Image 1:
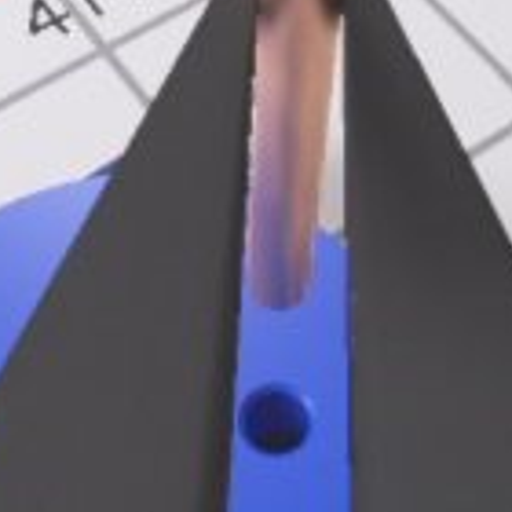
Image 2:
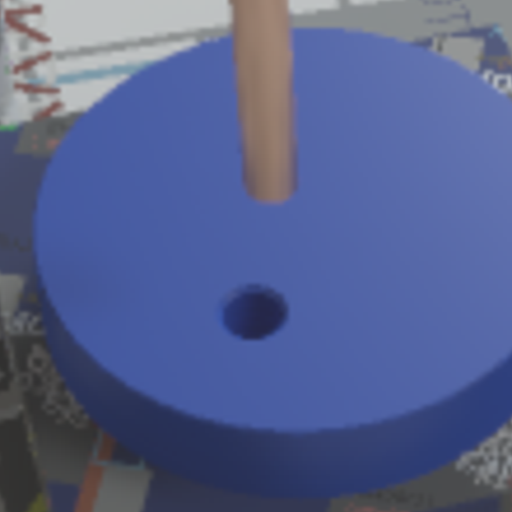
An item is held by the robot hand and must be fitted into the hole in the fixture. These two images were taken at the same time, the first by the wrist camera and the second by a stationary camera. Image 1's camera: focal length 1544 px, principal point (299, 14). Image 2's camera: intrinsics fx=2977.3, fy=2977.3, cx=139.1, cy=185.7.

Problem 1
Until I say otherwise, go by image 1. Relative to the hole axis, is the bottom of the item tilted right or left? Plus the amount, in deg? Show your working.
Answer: Bottom at (277, 281)
50 mm back along its center line: (298, 24)
If it were straight, that would be at (279, 24)
The difference has a component of 19.9 px right
At about 10.53 px/mm, that's 19.9 / 10.53 = 1.9 mm
Its tail end leans asin(1.9 / 50) = 2° that way, so its bottom points left
Answer: Left, 2°
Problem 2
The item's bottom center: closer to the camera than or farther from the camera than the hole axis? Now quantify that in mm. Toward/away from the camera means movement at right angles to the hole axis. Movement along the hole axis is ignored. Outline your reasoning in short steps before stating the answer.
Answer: Image 1: bottom at (277, 281), hole at (277, 419)
Image 2: bottom at (271, 181), hole at (252, 312)
Let g be the gap along the axis, d the offset away from image 1's camera, and s the offset to the right in image 1
s ≈ 0.0 mm
In image 1 it looks 16.0 mm out along the axis: 0.41 g + 0.91 d = 16.0
In image 2 it looks 18.0 mm out along the axis: 0.63 g - 0.35 d - 0.69 s = 18.0
Solving: g = 30.7 mm, d = 3.8 mm
Answer: Farther, 3.8 mm
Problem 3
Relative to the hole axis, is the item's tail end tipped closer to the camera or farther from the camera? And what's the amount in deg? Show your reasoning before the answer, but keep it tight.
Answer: If it were straight, the item would be seen about 29° from end-on
It's seen about 29° from end-on
Its tail end leans 29 - 29 = 0°
Answer: 0°
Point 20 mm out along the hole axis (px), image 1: (277, 352)
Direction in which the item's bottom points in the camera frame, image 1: [-0.05, 0.62, 0.78]
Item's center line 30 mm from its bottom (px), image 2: (261, 36)
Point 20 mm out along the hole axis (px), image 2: (247, 223)
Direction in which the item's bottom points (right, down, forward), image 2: [0.08, 0.64, 0.77]
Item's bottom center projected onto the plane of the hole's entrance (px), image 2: (277, 320)
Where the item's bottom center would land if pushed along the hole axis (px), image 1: (277, 392)
